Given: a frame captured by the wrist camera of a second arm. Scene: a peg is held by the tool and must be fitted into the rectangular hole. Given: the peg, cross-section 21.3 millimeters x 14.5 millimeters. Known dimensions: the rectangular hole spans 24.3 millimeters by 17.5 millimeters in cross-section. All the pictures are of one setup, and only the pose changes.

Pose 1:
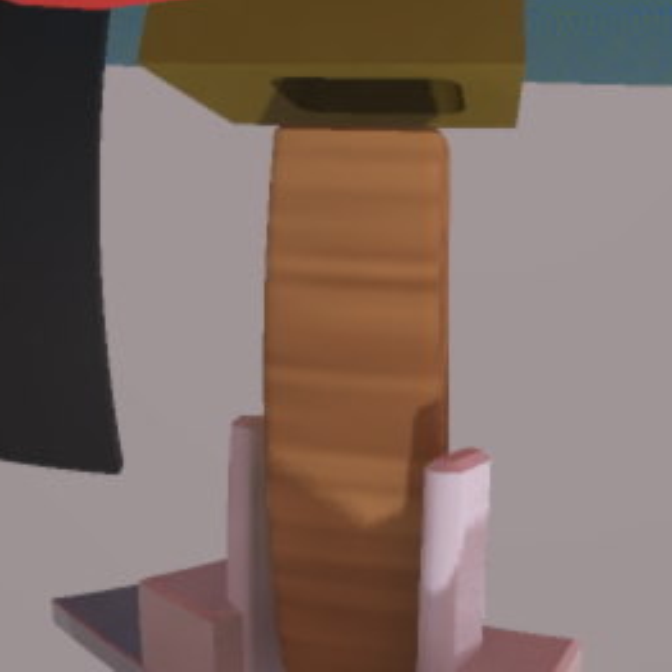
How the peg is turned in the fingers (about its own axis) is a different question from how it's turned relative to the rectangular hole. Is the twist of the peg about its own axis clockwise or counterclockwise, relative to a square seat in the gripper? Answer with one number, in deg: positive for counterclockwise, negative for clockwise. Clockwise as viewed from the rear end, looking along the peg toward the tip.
-20
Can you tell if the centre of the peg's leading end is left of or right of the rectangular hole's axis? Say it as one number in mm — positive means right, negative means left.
0
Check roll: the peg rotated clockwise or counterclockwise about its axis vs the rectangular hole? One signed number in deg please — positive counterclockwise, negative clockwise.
0
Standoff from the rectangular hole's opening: 5 mm

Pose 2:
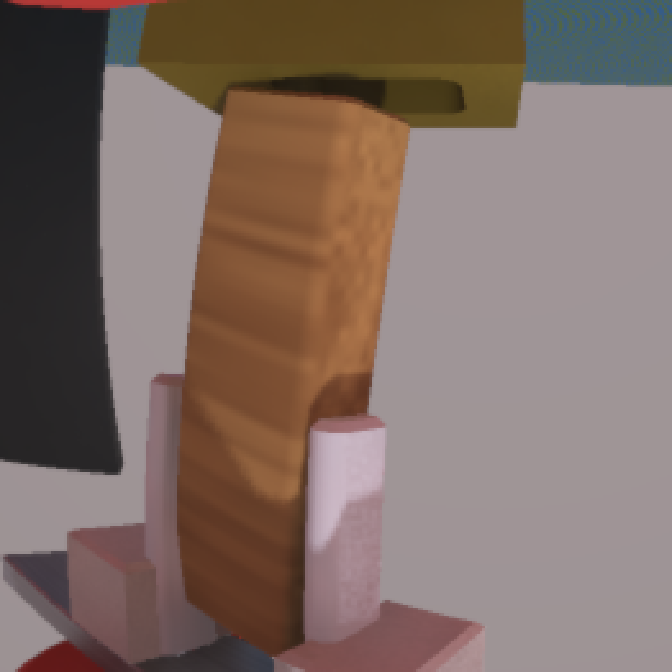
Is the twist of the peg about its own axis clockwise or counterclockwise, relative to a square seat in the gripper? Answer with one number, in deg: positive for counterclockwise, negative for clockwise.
0
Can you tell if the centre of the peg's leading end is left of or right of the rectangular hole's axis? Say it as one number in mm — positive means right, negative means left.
-7
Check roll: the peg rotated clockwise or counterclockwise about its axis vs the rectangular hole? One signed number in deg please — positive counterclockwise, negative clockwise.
22
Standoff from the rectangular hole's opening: 2 mm
